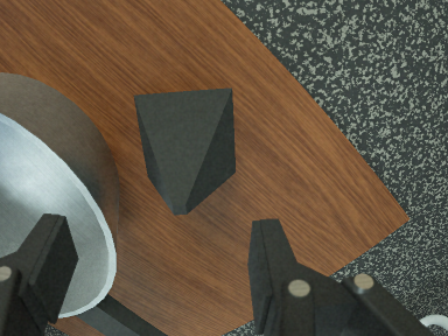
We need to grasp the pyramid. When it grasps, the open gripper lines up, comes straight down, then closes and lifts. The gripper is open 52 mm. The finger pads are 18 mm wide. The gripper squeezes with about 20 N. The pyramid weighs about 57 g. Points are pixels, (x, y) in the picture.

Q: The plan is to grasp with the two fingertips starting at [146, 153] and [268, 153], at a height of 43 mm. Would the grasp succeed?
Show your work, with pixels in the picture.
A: Way in: clear.
The fingers overlap it by 16 mm from their tips.
Width at the pads: 19 mm
Once gripped, the pads press on it about 20° from head-on.
Weight: about 57 g
Center of mass: [185, 151], 7 mm horizontally from the middle of where it's gripped
The pads can hold that.
Answer: Yes
